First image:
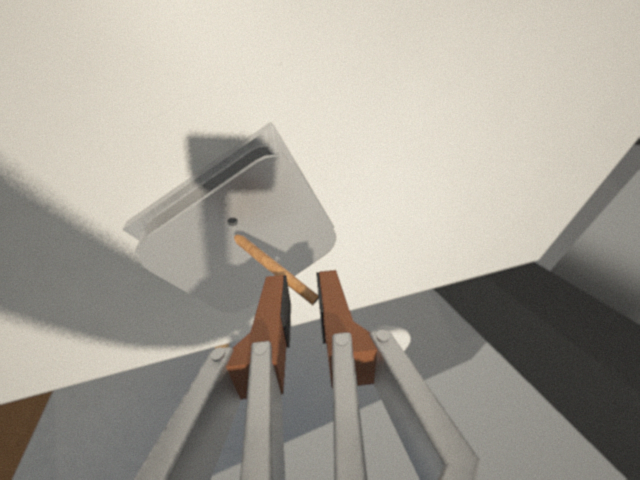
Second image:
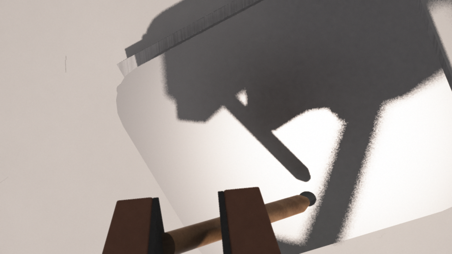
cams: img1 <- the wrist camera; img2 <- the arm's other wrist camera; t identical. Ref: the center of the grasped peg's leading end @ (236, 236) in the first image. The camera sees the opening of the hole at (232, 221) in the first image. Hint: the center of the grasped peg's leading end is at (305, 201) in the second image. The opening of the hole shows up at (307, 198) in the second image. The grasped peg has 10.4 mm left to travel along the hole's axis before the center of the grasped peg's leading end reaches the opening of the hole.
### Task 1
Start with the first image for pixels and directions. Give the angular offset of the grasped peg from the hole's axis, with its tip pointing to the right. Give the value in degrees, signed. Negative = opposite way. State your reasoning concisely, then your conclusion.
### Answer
Tip at (236, 236)
50 mm back along its center line: (296, 285)
If it were straight, that would be at (247, 297)
The difference has a component of 53.5 px to the right
At about 2.04 px/mm, that's 53.5 / 2.04 = 26.2 mm
Its rear end leans asin(26.2 / 50) = 32° that way, so its tip points to the left
Answer: -32
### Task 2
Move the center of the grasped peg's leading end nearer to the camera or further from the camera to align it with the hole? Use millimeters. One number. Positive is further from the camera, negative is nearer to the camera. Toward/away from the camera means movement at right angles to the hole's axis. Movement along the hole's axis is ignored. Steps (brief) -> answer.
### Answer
The first image: tip at (236, 236), hole at (232, 221)
The second image: tip at (305, 201), hole at (307, 198)
Let g be the gap along the axis, d the offset away from the first image's camera, and s the offset to the right in the first image
s ≈ 0.5 mm
In the first image it looks 9.4 mm out along the axis: 0.5 g + 0.86 d = 9.4
In the second image it looks 1.1 mm out along the axis: 0.51 g - 0.86 d = 1.1
Solving: g = 10.4 mm, d = 4.9 mm
Answer: -4.9
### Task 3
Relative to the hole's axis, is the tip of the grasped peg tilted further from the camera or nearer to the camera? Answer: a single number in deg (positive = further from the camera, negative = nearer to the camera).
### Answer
-13
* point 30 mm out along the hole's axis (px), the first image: (237, 249)
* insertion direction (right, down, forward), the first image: [-0.37, -0.56, 0.74]
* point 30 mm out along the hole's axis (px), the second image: (301, 246)
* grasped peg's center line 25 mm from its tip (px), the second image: (261, 215)
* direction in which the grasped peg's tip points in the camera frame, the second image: [0.68, -0.06, 0.73]
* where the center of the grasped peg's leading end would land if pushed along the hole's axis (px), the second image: (307, 187)
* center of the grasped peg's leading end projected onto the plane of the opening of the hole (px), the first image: (234, 228)
